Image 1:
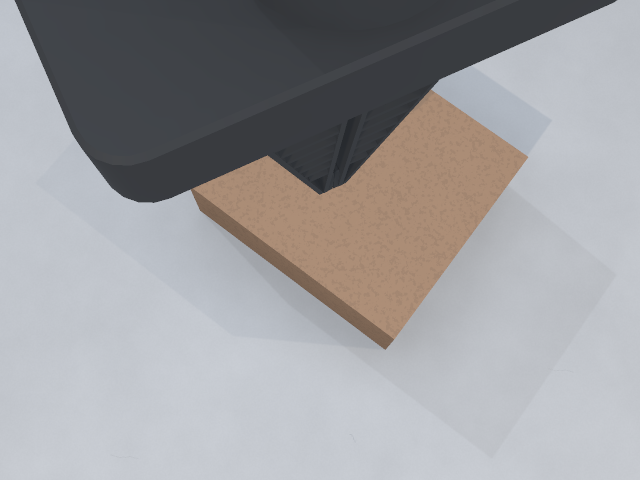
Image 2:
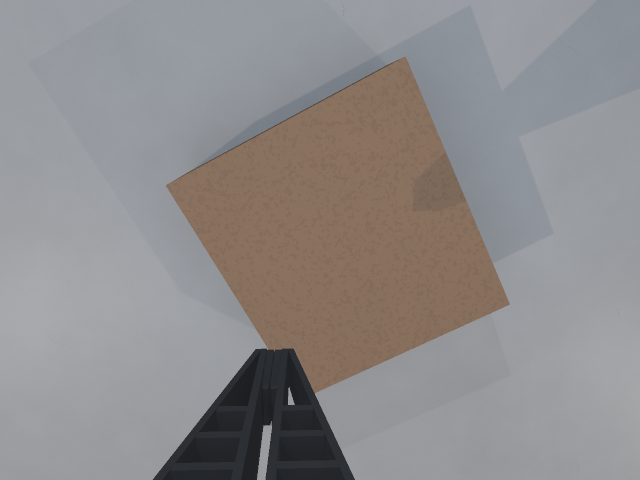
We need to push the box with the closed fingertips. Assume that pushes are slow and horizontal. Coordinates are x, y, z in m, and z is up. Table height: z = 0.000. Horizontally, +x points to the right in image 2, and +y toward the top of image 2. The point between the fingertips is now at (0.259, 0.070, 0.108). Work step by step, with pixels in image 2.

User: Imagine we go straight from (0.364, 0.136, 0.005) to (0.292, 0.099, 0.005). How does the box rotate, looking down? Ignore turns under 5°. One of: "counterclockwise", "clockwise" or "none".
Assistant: Center of mass: (343, 234)
Path: (506, 121) to (354, 198)
Looking along the push, its line passes 0.009 m right of the center of mass.
Pushing on the right turns it counterclockwise.
Answer: counterclockwise
